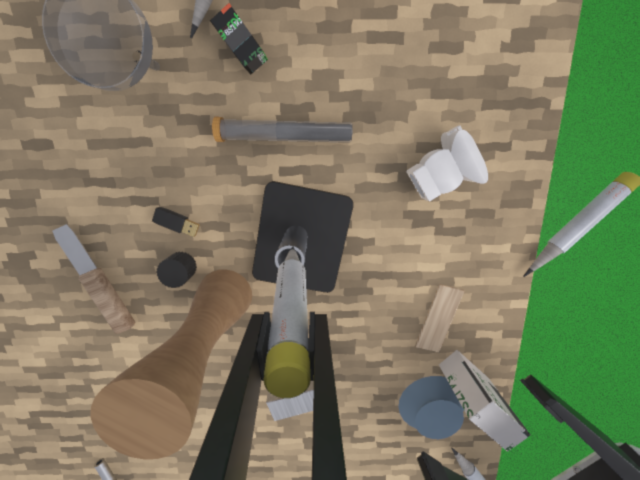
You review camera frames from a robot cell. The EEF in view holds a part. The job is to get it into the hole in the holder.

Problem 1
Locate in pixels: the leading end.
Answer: (292, 247)
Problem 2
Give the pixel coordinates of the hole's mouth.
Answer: (289, 259)
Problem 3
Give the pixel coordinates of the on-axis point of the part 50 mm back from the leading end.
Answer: (291, 282)
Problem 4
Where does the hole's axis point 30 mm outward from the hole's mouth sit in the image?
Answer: (285, 276)
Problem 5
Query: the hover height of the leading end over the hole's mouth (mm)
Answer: 4 mm
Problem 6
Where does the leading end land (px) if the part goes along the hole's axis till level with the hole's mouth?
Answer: (293, 246)
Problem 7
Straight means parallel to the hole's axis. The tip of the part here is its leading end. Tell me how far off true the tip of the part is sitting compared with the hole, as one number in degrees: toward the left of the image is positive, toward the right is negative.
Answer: 5°
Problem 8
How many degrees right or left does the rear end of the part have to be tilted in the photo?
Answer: 5° left.
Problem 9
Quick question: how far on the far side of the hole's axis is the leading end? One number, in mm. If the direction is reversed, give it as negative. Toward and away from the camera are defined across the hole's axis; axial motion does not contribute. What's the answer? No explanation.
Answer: -11
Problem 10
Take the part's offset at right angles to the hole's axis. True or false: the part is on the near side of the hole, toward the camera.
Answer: True
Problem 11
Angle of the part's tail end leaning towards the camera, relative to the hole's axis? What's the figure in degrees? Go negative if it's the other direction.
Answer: -4
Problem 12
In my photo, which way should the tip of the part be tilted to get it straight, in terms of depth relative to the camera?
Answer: Away from the camera
